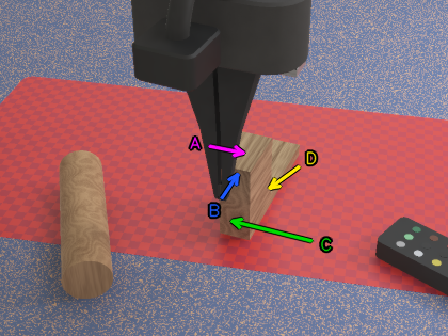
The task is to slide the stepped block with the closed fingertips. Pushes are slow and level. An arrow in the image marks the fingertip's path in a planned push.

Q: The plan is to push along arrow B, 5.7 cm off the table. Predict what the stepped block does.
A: It slides along with almost no turn.

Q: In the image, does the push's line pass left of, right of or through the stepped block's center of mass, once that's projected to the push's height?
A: Through it

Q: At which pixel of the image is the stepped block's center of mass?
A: (251, 182)

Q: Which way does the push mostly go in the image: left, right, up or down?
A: up

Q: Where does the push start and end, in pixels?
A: From (221, 197) to (237, 174)
